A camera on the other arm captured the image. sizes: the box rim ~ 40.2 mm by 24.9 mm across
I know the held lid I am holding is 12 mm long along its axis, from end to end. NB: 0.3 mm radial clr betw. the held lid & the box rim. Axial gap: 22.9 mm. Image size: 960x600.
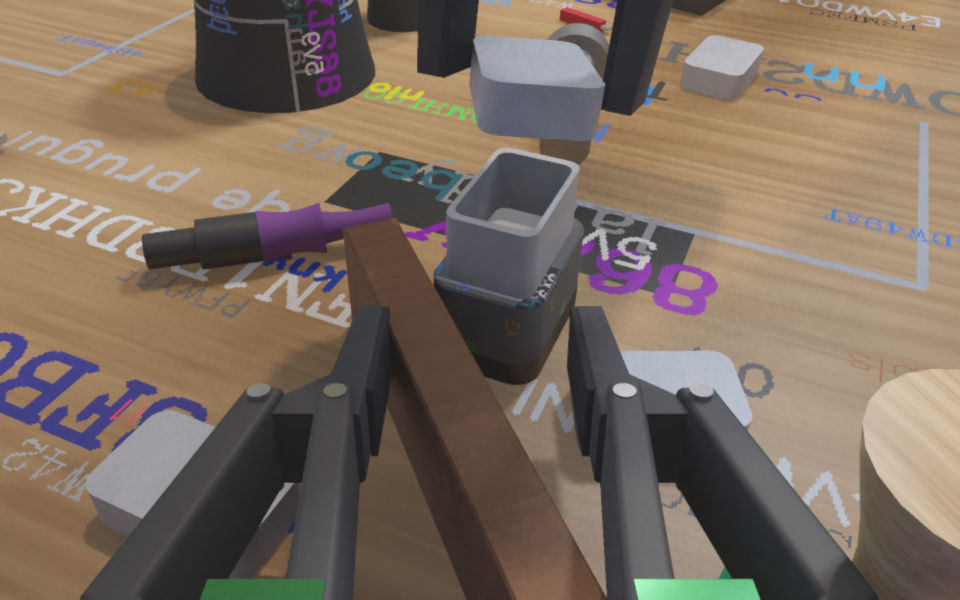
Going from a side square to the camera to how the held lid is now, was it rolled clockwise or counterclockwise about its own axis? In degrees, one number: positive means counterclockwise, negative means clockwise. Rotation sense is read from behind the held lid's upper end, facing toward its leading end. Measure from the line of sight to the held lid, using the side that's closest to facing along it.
+9
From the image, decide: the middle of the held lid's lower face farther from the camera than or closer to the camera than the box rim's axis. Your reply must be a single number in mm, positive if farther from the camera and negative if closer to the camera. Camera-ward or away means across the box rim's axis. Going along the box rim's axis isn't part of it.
+0.3
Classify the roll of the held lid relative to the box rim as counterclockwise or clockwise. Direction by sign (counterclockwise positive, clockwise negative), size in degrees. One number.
+26
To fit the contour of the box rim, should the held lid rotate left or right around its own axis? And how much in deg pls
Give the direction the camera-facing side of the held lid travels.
26° left
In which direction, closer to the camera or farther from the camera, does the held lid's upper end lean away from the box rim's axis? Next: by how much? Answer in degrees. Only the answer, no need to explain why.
9° farther
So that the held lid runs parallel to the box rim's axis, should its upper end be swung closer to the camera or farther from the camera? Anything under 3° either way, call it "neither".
Closer
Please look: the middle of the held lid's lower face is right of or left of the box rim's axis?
Right
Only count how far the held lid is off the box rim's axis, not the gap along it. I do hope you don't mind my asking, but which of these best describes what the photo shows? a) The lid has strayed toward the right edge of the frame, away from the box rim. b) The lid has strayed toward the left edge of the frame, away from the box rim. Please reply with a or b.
a
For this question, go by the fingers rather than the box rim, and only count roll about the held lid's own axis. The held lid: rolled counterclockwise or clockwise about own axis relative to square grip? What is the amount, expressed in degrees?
26° counterclockwise
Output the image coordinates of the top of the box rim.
[515, 188]
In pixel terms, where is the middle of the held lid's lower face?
[528, 109]
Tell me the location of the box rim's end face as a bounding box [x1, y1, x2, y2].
[441, 145, 582, 239]
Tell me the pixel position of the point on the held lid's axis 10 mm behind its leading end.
[533, 68]
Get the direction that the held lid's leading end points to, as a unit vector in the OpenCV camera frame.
[-0.09, 0.86, 0.51]
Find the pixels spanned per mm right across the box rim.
3.8
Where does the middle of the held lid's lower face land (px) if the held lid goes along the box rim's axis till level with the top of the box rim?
[522, 188]
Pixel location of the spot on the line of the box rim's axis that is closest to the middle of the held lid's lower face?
[520, 109]
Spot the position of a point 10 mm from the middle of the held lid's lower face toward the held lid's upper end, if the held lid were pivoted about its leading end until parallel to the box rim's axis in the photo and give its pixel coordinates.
[531, 70]
